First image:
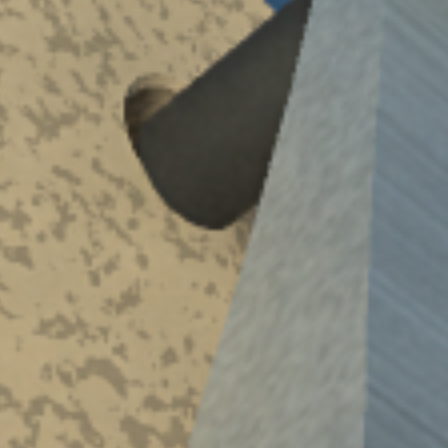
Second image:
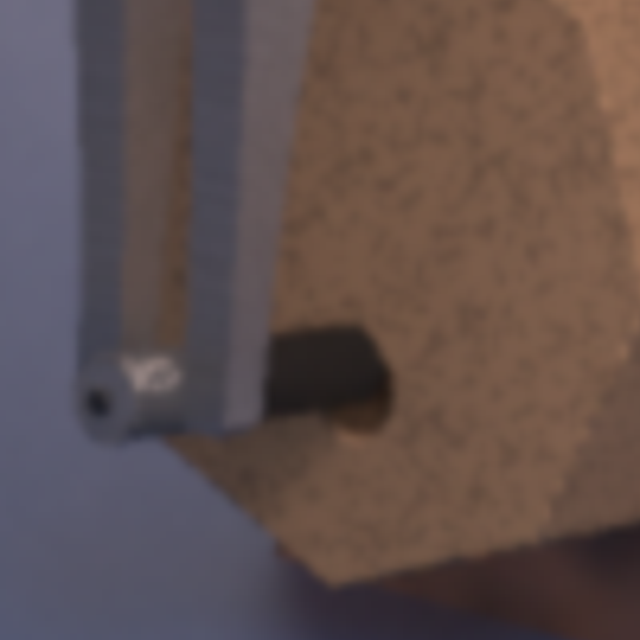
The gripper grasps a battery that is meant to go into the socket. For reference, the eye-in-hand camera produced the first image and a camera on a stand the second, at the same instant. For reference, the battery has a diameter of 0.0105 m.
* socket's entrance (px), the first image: (189, 145)
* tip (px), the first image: (187, 173)
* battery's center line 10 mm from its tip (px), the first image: (274, 102)
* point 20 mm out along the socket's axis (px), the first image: (364, 2)
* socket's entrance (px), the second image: (353, 389)
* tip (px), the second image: (353, 364)
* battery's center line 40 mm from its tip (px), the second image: (127, 397)
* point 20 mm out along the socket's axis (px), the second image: (244, 406)
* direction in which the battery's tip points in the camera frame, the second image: [0.58, -0.12, 0.81]
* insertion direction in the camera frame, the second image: [0.58, -0.12, 0.81]
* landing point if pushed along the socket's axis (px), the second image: (353, 364)
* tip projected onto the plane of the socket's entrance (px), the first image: (186, 174)

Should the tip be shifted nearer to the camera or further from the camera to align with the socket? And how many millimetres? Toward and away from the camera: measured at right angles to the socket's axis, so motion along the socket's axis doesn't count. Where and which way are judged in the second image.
further, 1 mm

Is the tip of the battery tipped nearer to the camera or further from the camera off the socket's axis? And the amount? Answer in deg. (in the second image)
0°
